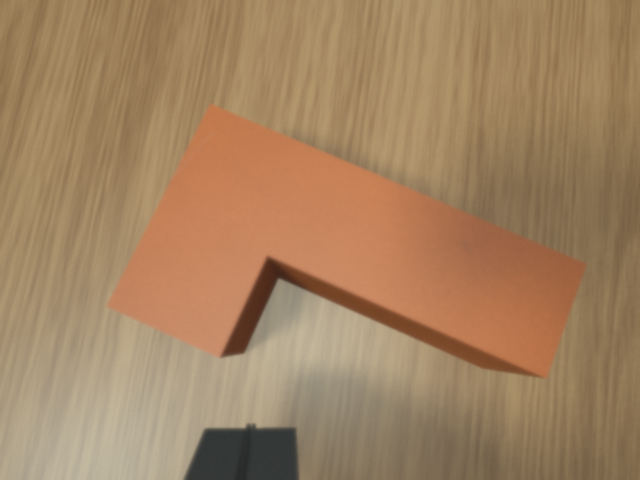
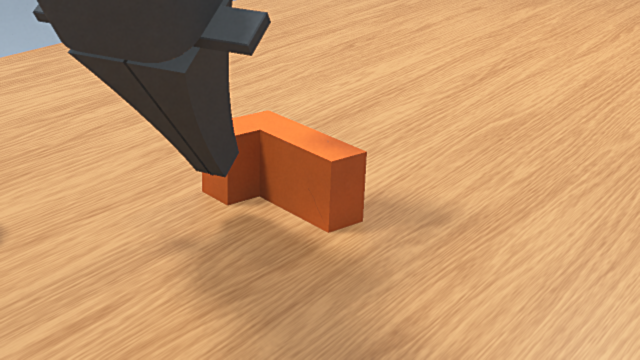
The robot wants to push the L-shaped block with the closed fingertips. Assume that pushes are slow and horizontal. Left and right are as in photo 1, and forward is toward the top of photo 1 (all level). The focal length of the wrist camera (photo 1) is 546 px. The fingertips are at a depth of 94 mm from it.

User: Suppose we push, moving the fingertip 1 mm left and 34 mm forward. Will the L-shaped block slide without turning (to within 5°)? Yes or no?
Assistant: No
